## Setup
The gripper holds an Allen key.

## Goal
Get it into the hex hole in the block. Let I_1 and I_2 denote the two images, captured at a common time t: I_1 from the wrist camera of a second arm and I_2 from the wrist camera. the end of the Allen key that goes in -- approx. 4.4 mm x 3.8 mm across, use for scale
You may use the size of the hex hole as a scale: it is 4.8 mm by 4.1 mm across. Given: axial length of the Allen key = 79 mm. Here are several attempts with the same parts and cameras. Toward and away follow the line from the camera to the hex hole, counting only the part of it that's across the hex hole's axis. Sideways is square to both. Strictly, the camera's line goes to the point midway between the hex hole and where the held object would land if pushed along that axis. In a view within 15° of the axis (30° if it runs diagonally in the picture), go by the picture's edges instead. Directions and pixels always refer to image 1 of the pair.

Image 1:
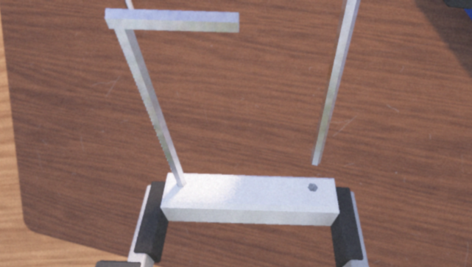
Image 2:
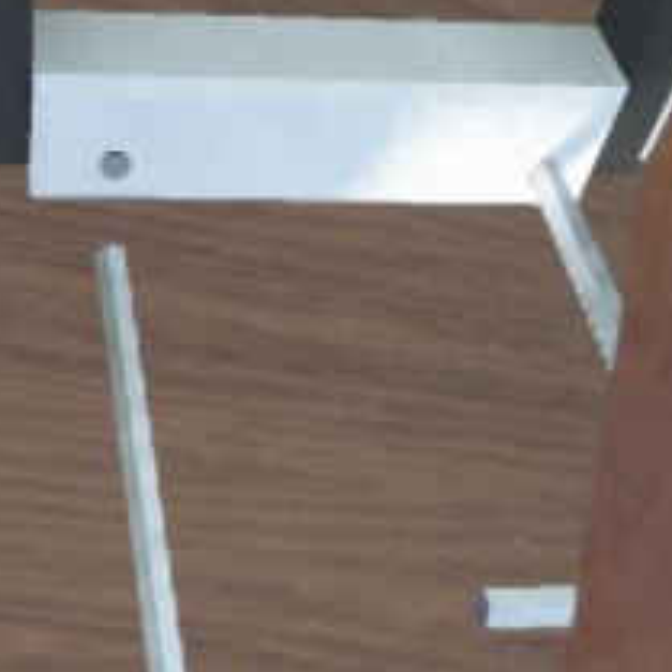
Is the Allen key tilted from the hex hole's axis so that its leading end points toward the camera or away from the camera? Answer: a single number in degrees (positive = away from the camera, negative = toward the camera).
-7
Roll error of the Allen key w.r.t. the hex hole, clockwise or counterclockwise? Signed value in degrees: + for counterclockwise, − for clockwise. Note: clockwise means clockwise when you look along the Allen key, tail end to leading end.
-14
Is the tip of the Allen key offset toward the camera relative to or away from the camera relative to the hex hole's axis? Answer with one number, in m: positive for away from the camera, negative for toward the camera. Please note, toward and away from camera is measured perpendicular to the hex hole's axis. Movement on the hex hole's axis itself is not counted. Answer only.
+0.0083
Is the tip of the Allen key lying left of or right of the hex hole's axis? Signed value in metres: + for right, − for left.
-0.0030

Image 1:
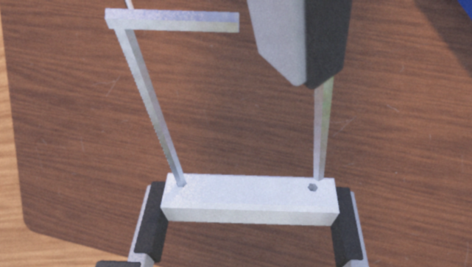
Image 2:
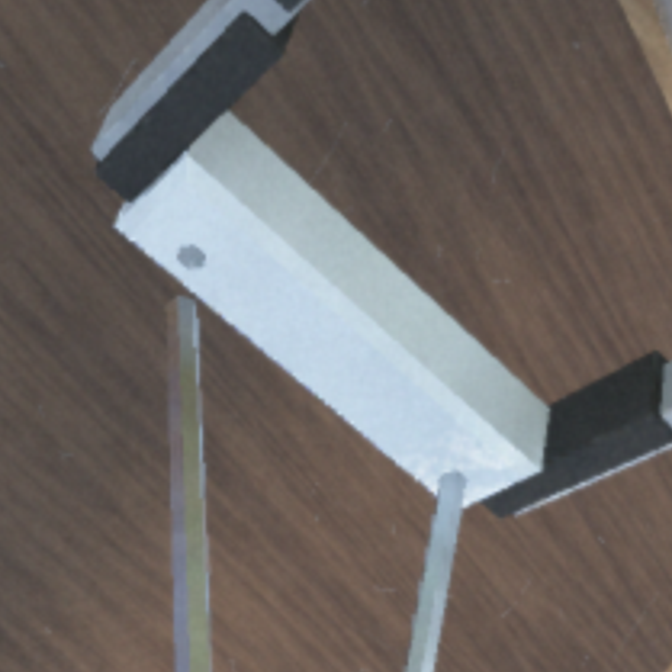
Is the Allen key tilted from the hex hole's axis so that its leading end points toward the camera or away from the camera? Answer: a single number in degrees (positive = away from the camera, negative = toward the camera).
+14
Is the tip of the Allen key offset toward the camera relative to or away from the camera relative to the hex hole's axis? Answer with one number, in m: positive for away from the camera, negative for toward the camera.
-0.0022

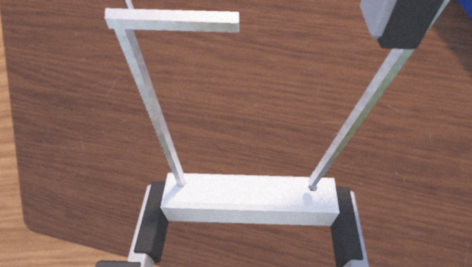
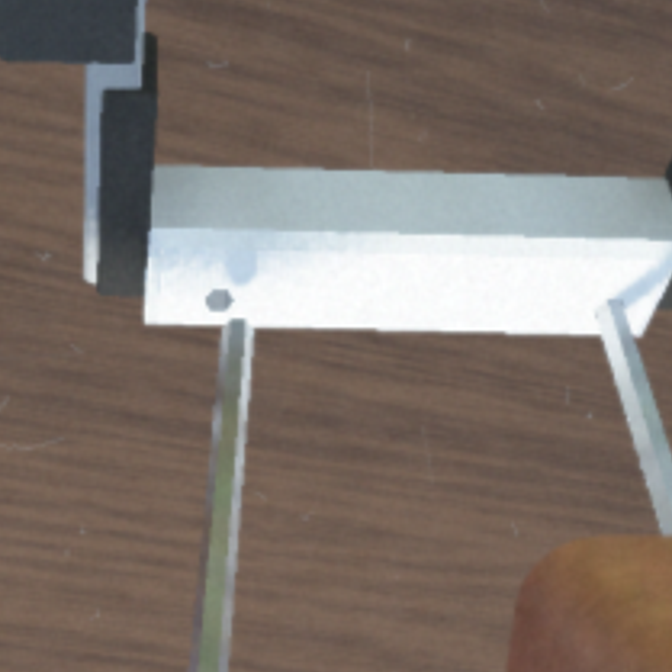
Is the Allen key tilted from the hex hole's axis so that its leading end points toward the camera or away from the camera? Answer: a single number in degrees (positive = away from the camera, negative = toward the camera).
0
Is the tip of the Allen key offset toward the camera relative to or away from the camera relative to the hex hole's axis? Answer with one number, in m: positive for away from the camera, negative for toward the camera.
-0.0033
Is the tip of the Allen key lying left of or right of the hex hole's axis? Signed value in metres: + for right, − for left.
-0.0008
